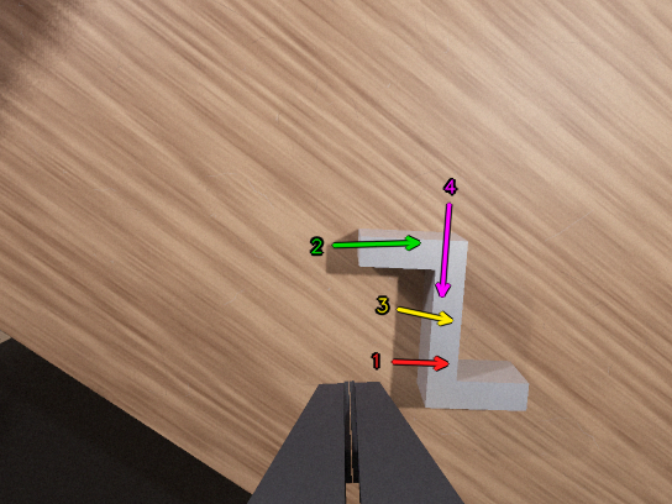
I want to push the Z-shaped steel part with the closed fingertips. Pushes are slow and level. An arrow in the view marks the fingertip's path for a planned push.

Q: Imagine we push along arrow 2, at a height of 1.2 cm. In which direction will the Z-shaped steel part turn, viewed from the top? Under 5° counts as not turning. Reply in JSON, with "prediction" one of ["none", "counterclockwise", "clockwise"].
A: {"prediction": "clockwise"}
